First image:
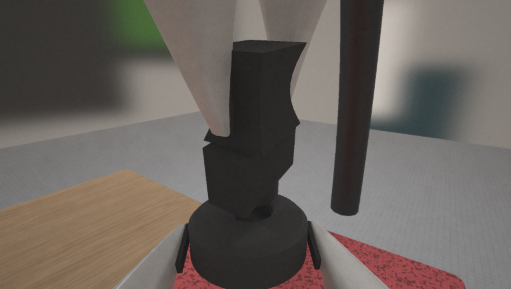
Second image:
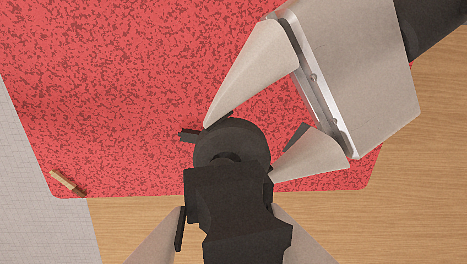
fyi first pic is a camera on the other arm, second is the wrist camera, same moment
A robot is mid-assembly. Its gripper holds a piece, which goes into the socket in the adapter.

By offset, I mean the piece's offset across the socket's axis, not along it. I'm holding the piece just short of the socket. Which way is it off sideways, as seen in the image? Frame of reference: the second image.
Left.
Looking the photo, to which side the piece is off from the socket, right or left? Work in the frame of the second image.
Left
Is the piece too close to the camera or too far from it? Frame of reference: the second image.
Too close
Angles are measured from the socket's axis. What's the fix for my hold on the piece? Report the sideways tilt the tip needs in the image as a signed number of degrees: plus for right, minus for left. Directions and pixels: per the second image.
11°
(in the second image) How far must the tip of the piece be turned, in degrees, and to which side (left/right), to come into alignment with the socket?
11 degrees, right
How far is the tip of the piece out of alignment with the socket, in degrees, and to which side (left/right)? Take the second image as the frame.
11 degrees, left
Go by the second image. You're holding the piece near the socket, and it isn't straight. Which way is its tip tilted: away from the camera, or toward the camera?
away
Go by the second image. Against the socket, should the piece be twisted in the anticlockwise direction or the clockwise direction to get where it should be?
anticlockwise
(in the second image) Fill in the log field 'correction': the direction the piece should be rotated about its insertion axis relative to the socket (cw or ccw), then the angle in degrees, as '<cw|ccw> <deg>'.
ccw 32
